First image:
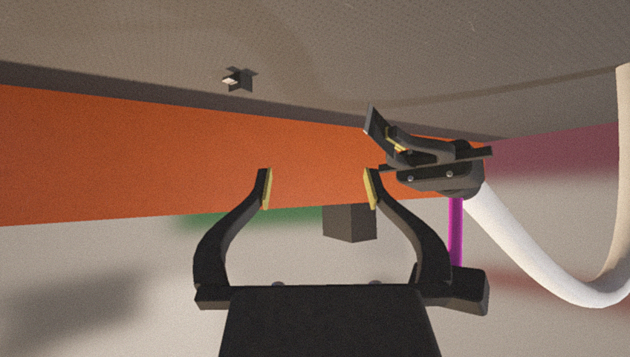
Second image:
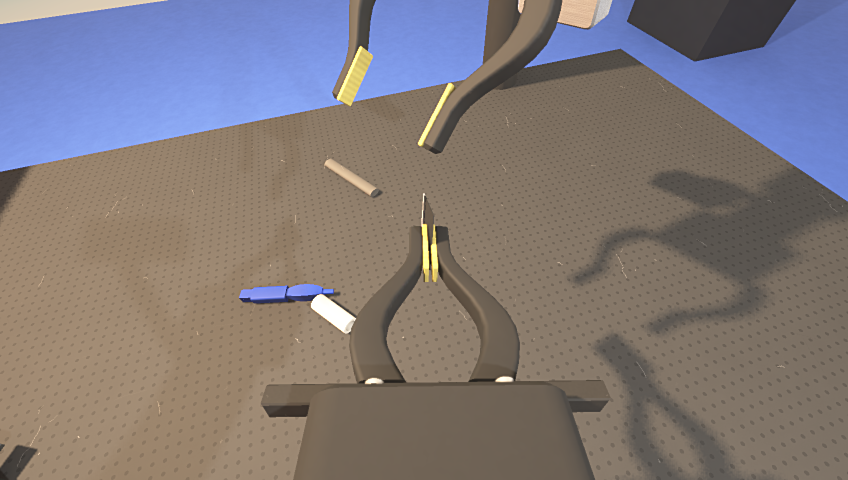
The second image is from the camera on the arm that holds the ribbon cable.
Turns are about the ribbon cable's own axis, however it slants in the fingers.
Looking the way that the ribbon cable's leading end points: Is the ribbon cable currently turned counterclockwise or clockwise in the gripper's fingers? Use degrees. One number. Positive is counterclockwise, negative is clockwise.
-3
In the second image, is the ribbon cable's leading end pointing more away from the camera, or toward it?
Away
